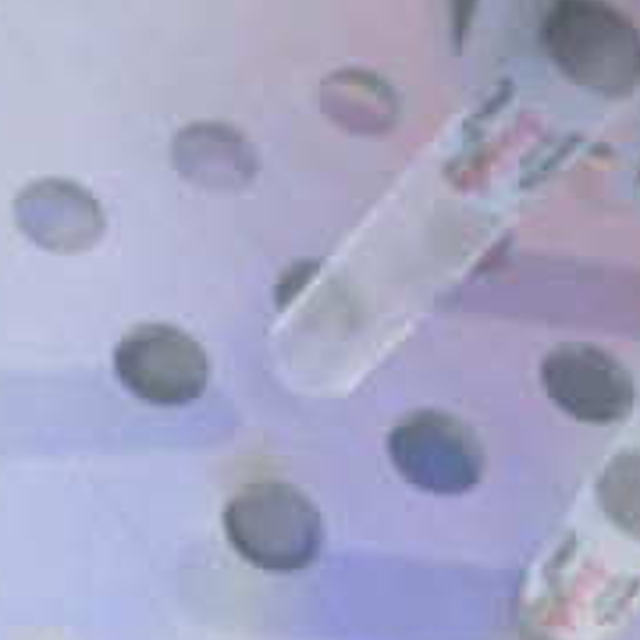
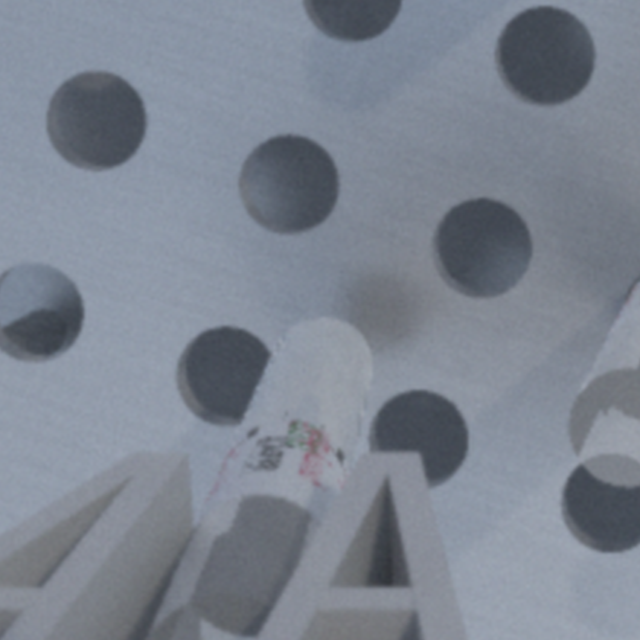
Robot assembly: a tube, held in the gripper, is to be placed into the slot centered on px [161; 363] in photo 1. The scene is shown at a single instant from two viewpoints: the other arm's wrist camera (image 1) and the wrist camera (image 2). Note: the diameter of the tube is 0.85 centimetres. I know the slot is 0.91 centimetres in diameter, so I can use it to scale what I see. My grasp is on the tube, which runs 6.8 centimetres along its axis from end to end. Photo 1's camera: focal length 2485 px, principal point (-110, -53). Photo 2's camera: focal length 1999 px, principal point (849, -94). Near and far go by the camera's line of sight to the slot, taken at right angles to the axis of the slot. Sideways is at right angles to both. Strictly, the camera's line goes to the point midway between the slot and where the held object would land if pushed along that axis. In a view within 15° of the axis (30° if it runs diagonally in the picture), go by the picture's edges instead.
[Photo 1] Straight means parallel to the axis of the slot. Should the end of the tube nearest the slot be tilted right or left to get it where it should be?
right
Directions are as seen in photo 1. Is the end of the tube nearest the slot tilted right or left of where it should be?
left
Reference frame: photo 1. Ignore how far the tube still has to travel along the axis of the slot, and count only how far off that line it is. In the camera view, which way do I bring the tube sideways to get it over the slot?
To the left
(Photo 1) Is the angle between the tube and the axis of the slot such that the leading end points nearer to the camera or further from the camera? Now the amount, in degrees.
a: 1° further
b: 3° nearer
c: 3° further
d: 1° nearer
c
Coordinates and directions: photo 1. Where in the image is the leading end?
(310, 358)
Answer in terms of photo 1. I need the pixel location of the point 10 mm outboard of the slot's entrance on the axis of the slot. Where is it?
(185, 301)
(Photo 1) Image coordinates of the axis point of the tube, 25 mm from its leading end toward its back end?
(436, 221)
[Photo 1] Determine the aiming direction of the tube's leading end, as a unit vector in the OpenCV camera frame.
[-0.27, 0.56, 0.78]
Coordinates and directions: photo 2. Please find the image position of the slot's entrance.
(226, 376)
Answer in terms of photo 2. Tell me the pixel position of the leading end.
(322, 364)
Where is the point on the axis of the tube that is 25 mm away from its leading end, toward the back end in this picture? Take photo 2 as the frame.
(296, 445)
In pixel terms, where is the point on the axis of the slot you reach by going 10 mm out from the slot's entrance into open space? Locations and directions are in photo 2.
(189, 405)
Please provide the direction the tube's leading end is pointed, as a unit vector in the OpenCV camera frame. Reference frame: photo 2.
[-0.18, -0.01, 0.98]
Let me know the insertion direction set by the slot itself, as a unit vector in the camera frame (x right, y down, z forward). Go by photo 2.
[0.00, -0.02, 1.00]
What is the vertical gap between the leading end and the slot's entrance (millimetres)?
10
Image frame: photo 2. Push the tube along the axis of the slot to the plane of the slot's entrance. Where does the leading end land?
(351, 337)
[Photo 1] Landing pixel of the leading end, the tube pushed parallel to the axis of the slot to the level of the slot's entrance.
(281, 420)
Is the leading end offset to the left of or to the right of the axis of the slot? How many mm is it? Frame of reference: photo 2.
11 mm right
